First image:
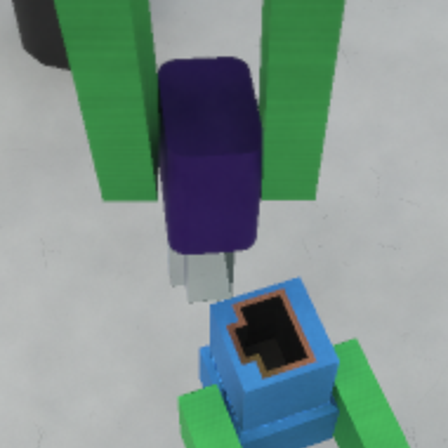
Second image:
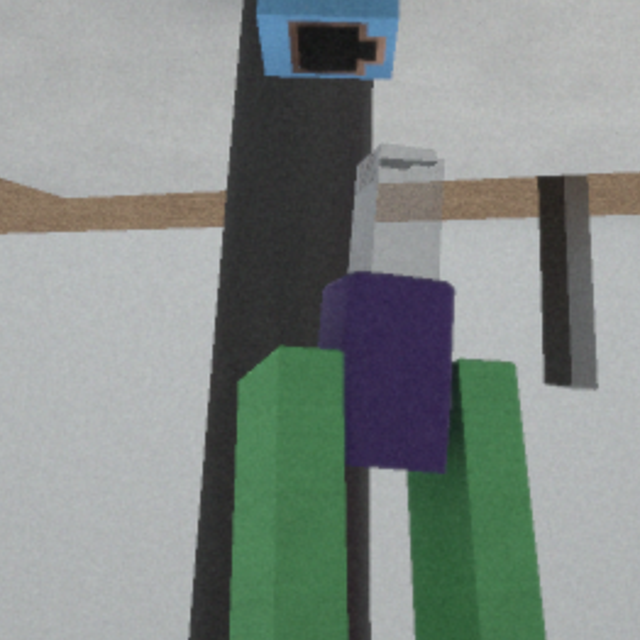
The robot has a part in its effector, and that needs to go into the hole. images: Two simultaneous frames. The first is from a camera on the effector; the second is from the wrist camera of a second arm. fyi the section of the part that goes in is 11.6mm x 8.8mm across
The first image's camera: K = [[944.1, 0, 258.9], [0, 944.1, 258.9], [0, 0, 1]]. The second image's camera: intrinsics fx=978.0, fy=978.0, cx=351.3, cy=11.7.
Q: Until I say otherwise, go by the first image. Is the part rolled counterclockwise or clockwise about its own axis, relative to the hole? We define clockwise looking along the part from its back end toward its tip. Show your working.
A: Across its tip, its midline runs from (176, 273) to (233, 268)
Matched to the hole, that would run from (177, 278) to (232, 263)
So it's rolled about 13° clockwise
So: Clockwise
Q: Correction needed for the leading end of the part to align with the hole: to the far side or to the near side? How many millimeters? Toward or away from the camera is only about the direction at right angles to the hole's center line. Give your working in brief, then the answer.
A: The first image: tip at (205, 271), hole at (273, 332)
The second image: tip at (395, 157), hole at (328, 49)
Let g be the gap along the axis, d the offset away from the first image's camera, and s the offset to the right in the first image
s ≈ -11.1 mm
In the first image it looks 8.0 mm out along the axis: 0.47 g + 0.88 d + 0.07 s = 8.0
In the second image it looks 12.7 mm out along the axis: 0.9 g + 0.41 d - 0.16 s = 12.7
Solving: g = 10.0 mm, d = 4.6 mm
So: Near side, 4.6 mm
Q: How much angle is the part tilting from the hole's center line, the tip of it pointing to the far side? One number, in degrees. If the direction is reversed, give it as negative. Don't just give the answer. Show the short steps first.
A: Tip at (205, 271)
30 mm back along its center line: (209, 127)
If it were straight, that would be at (203, 146)
The difference has a component of 20.1 px to the far side
At about 6.16 px/mm, that's 20.1 / 6.16 = 3.3 mm
Its back end leans asin(3.3 / 30) = 6° that way, so its tip points to the near side
So: -6
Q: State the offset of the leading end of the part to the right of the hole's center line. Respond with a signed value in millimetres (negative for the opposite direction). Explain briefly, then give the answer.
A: Tip at (205, 271), hole at (273, 332)
Gap along the axis ≈ 10.1 mm
Pushed straight in, it lands at (205, 303)
Its miss has a component of 69.2 px left
Scale that way ≈ 6.25 px/mm
Offset = 69.2 / 6.25 = 11.1 mm
So: -11.1
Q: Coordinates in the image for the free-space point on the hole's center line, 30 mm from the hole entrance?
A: (285, 226)
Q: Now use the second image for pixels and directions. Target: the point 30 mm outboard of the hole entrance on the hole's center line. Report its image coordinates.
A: (317, 309)
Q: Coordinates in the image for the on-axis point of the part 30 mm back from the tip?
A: (376, 425)
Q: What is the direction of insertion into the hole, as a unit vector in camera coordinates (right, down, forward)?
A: [0.03, -0.88, 0.47]
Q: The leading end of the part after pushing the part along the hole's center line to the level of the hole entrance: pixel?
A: (395, 81)
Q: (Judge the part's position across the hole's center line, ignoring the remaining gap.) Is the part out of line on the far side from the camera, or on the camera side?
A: On the far side from the camera, 8.7 mm.
